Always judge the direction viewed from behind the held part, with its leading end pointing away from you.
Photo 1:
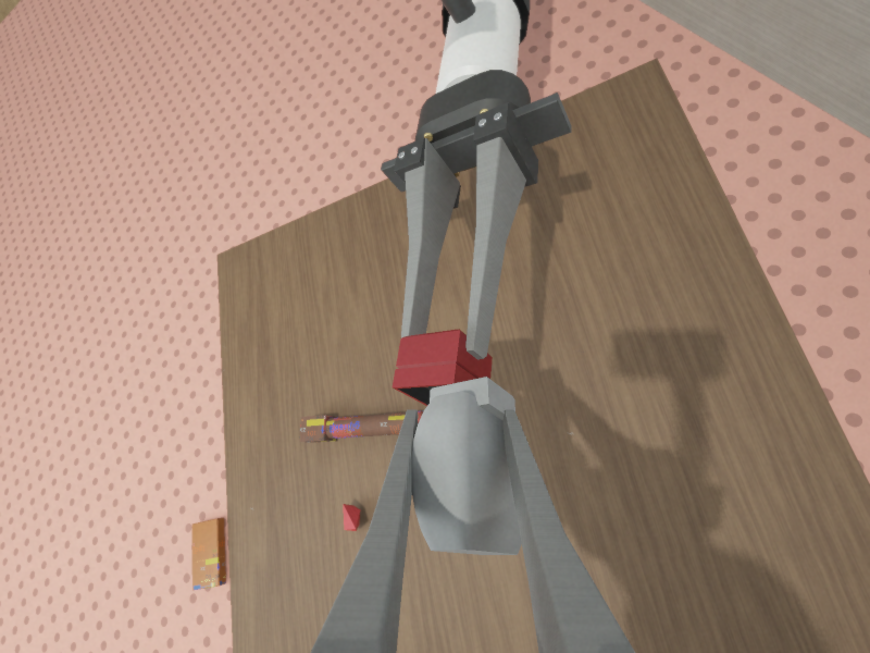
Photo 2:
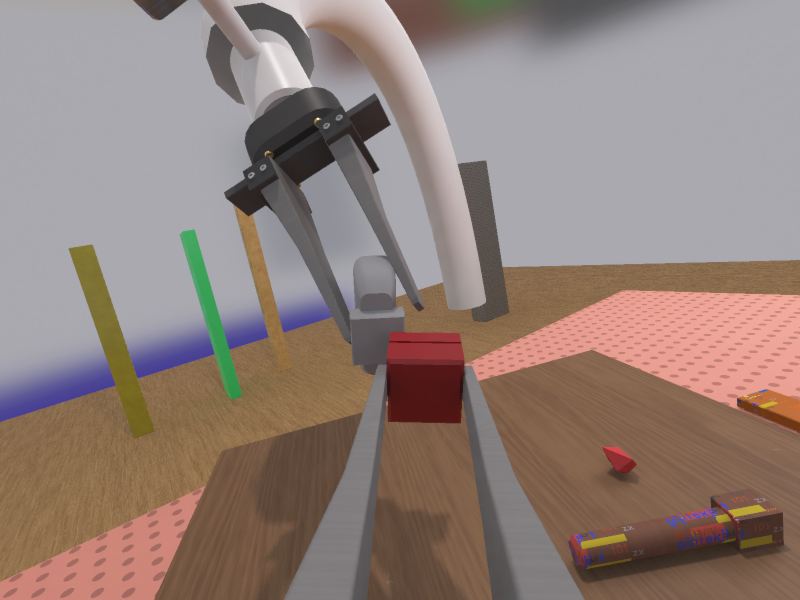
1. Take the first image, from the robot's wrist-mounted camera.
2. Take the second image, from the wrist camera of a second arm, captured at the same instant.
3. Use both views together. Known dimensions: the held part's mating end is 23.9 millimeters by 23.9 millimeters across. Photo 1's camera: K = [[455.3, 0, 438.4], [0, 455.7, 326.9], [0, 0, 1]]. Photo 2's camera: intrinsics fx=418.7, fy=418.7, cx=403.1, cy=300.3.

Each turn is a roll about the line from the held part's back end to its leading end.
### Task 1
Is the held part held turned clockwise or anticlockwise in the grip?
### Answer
Anticlockwise

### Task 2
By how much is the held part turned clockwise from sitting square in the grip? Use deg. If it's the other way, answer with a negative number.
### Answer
-30.0
